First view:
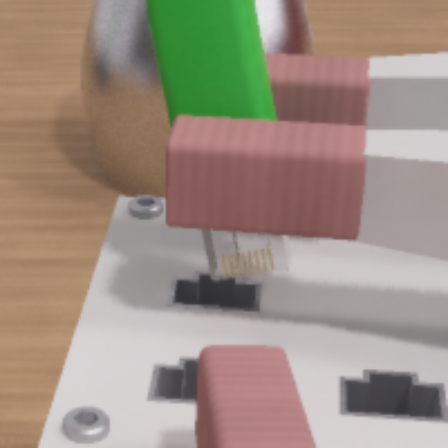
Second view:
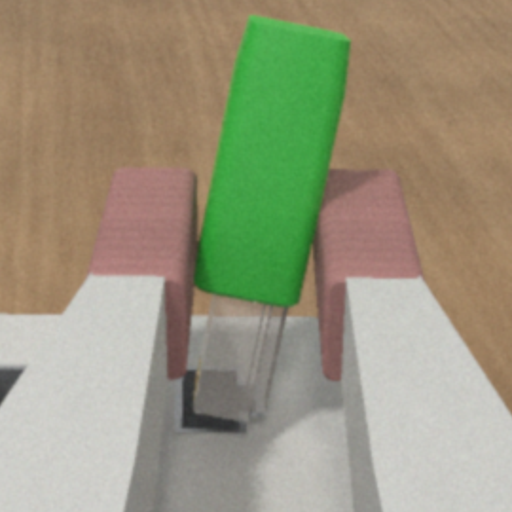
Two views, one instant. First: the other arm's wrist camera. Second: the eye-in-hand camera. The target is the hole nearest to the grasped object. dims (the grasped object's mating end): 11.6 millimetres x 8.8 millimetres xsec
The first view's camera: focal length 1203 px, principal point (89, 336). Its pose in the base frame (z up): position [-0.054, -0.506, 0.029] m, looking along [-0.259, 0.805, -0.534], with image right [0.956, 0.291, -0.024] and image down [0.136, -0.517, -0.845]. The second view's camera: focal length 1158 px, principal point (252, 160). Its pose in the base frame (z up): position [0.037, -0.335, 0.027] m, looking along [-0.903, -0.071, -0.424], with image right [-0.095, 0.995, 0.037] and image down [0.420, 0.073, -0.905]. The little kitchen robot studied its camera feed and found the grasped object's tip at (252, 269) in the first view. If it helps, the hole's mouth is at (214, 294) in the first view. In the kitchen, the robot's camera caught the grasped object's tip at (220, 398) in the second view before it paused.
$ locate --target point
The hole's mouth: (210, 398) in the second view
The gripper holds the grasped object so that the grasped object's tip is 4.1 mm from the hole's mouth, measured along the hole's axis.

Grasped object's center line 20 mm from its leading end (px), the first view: (227, 141)
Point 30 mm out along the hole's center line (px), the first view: (221, 108)
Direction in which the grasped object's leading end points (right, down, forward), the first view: [0.23, 0.92, 0.33]
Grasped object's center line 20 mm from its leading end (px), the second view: (253, 244)
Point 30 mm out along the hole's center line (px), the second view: (215, 190)
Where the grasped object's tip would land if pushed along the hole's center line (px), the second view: (219, 425)
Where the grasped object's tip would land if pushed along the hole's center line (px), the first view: (251, 292)
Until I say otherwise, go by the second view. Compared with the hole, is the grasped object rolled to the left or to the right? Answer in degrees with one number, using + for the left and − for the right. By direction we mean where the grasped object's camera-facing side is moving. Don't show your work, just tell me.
2.6
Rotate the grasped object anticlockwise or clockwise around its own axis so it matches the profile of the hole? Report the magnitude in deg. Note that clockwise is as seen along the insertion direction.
2.6 degrees anticlockwise
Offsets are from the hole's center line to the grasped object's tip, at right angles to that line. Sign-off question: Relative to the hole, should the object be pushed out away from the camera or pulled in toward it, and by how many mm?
Out away from the camera, 5.5 mm
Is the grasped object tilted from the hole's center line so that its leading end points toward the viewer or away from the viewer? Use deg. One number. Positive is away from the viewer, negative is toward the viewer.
-14.0
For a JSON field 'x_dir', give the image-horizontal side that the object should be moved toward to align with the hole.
left
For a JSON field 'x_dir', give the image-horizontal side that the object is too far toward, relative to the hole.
right
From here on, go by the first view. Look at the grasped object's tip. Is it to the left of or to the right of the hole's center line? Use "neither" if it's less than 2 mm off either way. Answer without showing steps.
Right
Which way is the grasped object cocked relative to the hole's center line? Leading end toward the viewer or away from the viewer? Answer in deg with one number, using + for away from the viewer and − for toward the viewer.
-10.8
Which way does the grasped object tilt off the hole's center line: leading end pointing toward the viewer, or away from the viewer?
Toward
